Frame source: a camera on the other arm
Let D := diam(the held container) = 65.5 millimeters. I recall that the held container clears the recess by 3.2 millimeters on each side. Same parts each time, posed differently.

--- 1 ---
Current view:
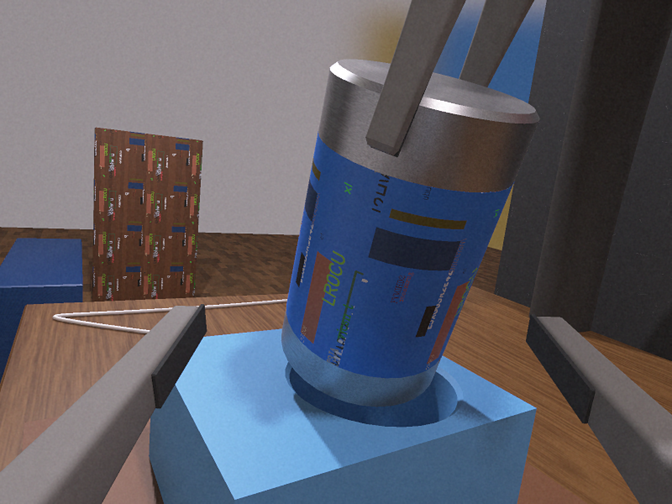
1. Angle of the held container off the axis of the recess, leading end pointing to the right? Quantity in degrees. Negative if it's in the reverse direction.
-7.5
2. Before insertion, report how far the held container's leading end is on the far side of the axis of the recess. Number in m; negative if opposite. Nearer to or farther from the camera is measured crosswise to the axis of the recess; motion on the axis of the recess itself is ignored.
-0.0025
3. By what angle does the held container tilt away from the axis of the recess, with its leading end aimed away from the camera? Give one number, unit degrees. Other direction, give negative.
17.7
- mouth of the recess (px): (373, 377)
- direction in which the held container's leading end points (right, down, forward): [-0.20, 0.85, 0.48]
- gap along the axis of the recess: 0.0130 m

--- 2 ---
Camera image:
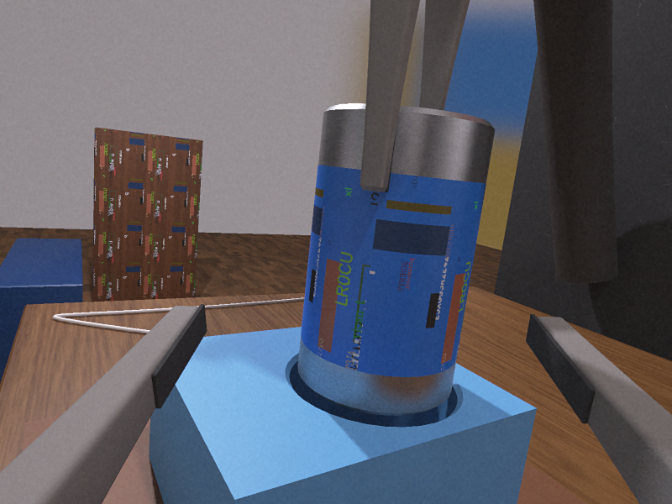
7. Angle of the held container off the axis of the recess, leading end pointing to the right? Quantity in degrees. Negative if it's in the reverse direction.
0.0
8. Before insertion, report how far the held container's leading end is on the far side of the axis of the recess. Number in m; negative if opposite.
0.0000
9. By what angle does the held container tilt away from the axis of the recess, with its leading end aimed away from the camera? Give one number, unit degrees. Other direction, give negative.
0.0
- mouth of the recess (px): (373, 377)
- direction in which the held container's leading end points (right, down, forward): [-0.11, 0.98, 0.18]
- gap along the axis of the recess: 0.0001 m

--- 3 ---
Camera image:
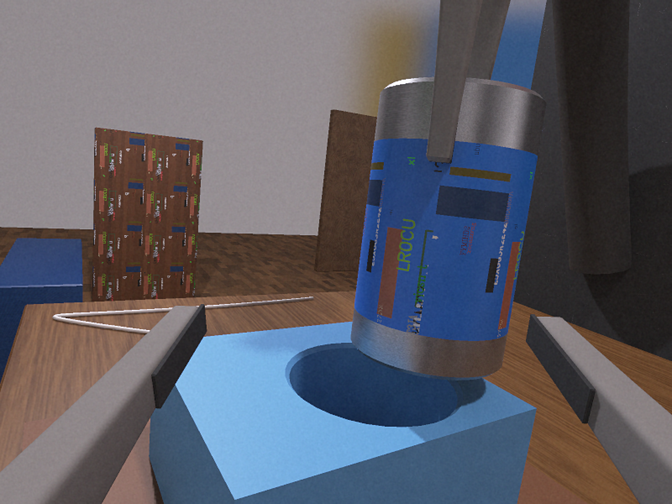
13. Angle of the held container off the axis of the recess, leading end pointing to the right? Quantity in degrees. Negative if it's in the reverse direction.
0.4
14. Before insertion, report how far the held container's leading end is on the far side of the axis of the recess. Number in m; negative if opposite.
0.0102
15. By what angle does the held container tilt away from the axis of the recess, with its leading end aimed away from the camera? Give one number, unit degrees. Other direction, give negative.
-2.6
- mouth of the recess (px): (373, 377)
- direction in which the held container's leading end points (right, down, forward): [-0.11, 0.98, 0.14]
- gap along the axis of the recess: 0.0120 m

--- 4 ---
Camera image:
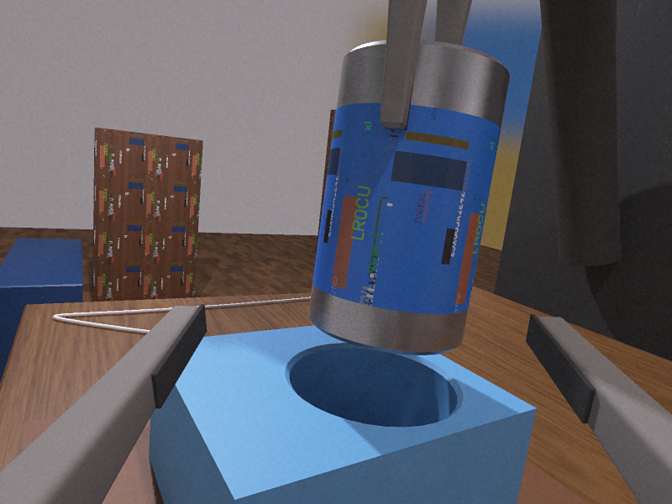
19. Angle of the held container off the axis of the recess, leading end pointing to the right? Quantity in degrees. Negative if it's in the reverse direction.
-1.1
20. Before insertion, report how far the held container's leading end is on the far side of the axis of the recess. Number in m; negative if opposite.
0.0030
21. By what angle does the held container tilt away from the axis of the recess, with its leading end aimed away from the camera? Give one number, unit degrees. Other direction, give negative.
-3.6
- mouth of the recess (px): (373, 377)
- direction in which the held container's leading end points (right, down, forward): [-0.14, 0.98, 0.12]
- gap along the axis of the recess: 0.0214 m

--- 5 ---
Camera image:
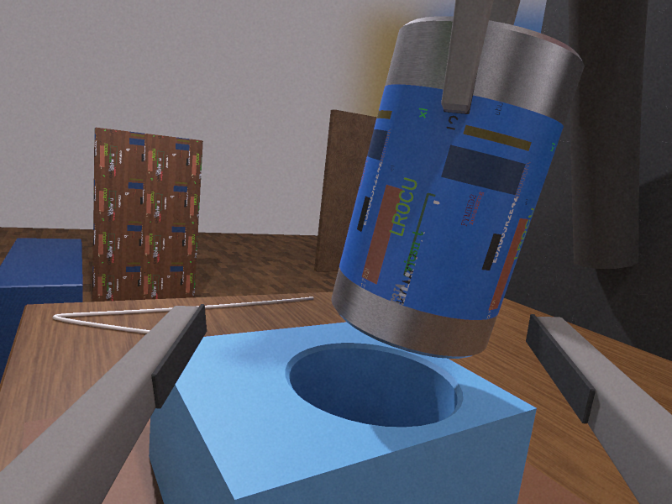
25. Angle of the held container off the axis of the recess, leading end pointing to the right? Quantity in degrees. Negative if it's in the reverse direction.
-7.8
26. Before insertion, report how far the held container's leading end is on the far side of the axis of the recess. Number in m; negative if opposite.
-0.0006
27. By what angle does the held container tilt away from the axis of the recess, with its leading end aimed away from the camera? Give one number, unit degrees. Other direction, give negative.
2.1
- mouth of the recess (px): (373, 377)
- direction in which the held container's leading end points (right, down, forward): [-0.24, 0.94, 0.24]
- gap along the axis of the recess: 0.0276 m

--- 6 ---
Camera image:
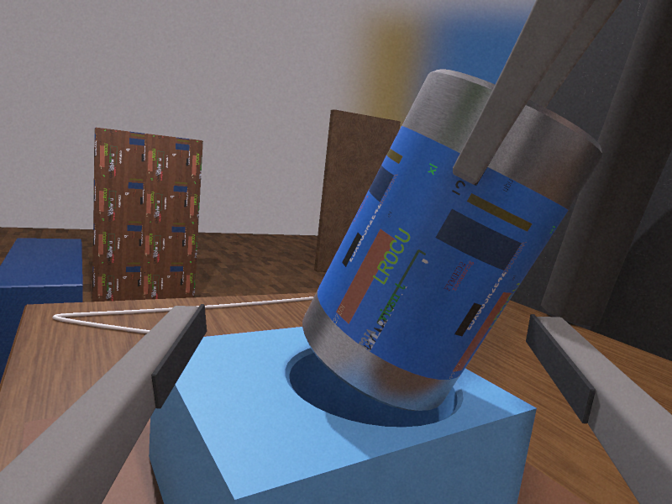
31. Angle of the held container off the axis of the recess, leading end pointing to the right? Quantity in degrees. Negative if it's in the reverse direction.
-20.5
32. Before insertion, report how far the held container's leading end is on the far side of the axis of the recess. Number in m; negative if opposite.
-0.0055
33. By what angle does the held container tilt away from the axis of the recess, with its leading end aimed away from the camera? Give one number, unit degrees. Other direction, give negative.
3.9
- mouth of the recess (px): (373, 377)
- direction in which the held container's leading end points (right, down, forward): [-0.44, 0.86, 0.27]
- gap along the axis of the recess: 0.0116 m

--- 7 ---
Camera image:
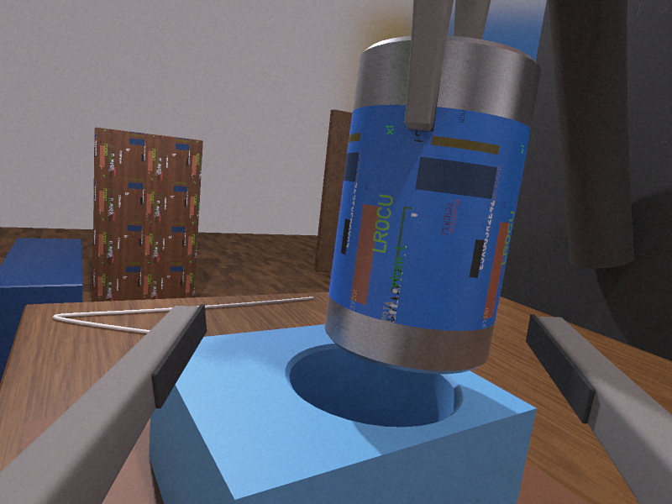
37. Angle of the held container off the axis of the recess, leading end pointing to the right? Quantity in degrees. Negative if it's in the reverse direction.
-0.7
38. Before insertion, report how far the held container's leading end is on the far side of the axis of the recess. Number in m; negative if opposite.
-0.0065
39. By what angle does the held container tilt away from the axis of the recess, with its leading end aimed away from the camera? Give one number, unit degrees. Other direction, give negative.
-2.3
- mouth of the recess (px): (373, 377)
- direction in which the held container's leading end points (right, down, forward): [-0.13, 0.98, 0.14]
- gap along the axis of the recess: 0.0205 m
